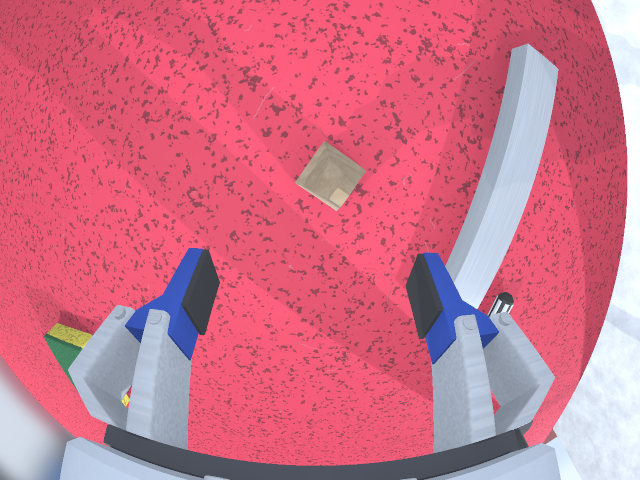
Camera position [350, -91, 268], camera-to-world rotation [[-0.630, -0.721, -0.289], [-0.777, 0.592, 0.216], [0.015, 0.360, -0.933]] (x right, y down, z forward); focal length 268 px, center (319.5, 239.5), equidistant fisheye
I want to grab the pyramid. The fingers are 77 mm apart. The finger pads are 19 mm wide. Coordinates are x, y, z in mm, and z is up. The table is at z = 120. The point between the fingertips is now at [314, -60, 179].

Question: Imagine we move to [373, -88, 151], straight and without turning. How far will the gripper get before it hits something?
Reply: All the way
